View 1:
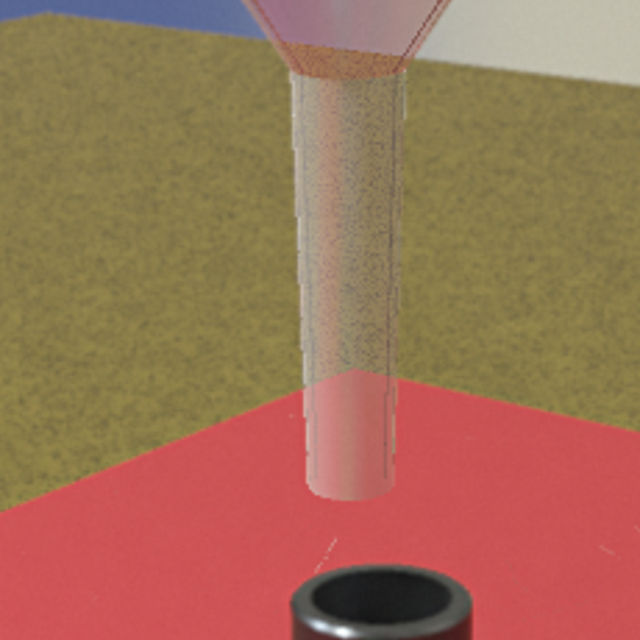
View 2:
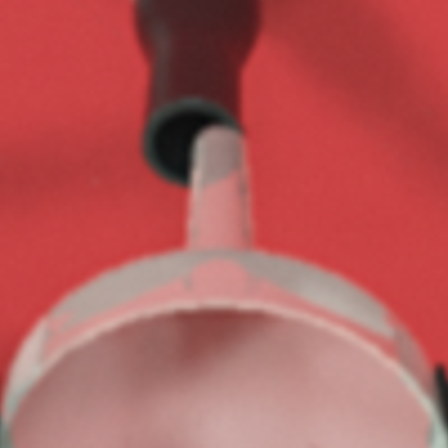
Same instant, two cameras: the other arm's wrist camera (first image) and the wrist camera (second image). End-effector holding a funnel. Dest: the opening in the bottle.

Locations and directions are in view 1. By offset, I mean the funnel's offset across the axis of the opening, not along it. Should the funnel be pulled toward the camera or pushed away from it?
pulled
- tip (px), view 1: (350, 485)
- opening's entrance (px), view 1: (381, 596)
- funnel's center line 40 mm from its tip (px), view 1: (348, 65)
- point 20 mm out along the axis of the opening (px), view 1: (381, 397)
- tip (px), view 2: (220, 149)
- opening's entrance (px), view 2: (191, 145)
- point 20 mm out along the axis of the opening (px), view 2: (189, 205)
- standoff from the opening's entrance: 9.2 mm
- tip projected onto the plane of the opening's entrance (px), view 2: (221, 123)
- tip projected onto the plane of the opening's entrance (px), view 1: (351, 573)

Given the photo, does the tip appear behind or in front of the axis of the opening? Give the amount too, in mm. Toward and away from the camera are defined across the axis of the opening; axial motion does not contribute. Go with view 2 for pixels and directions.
in front, 4.4 mm
